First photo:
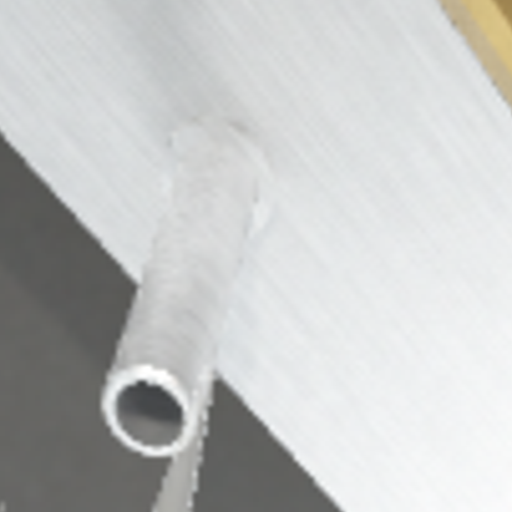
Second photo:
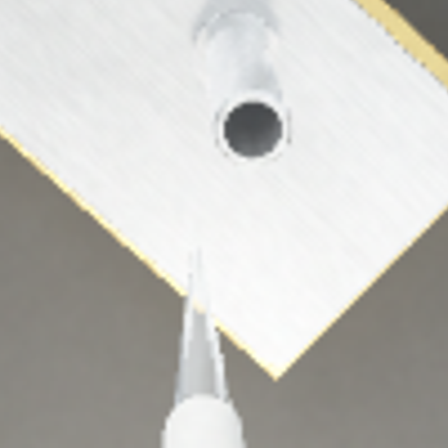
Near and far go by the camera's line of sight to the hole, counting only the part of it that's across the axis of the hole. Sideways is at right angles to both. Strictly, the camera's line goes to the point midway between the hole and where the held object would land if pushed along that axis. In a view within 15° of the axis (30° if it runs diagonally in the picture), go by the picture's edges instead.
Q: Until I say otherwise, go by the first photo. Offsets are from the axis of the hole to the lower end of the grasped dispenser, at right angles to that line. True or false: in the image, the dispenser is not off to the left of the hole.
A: True
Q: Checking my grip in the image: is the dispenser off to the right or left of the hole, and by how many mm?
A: Right, 4.3 mm
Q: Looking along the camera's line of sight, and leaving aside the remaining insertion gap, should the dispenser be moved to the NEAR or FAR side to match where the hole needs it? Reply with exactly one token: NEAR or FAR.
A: FAR
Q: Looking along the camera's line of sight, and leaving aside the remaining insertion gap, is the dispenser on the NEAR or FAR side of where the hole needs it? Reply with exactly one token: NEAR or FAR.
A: NEAR
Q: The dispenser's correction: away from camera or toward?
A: Away from the camera.
